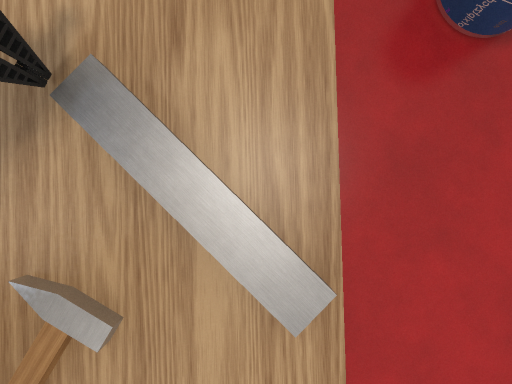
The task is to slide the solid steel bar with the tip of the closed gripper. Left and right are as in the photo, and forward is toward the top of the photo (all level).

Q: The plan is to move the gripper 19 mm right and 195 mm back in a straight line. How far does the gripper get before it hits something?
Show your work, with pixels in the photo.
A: Path of the gripper's tip: (42, 77) to (65, 343)
Height above the table: 11 mm to 11 mm
After 148 mm, a finger hits the hammer at (54, 293).
Answer: About 148 mm
